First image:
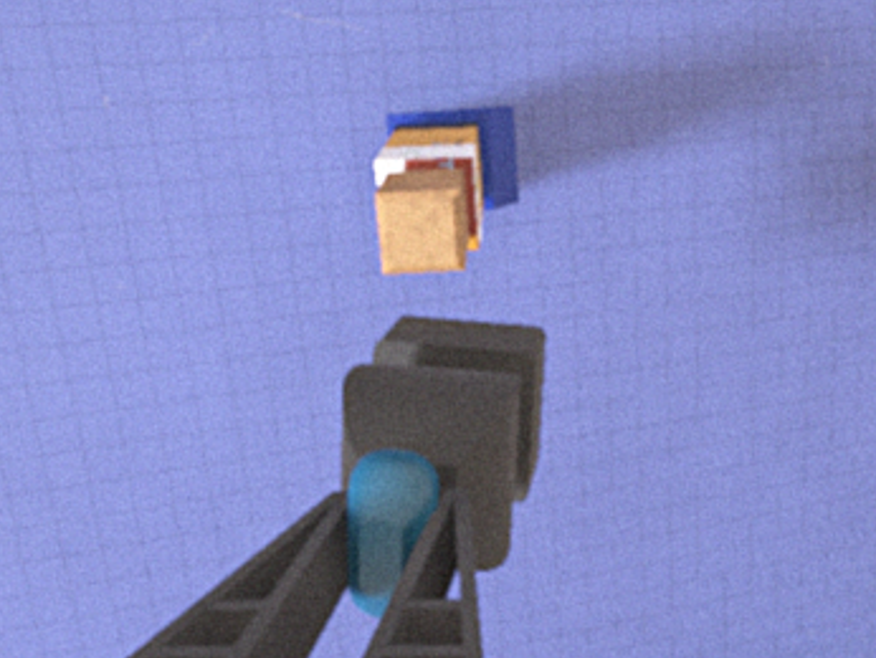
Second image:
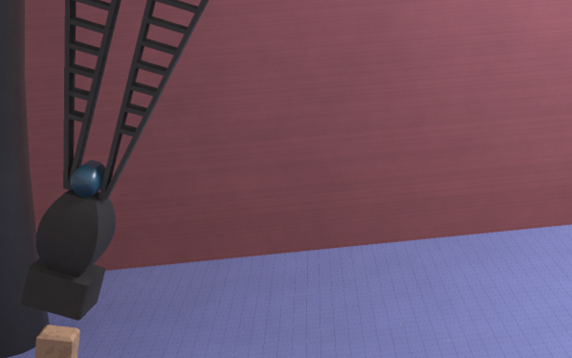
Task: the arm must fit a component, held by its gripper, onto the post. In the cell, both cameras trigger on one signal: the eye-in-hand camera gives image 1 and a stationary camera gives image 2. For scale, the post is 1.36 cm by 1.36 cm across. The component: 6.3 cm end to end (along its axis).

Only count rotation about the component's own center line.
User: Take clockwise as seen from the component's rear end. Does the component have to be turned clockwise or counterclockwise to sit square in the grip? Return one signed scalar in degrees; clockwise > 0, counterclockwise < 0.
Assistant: -6
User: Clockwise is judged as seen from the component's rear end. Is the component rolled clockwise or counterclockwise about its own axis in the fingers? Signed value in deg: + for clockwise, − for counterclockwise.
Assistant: 6
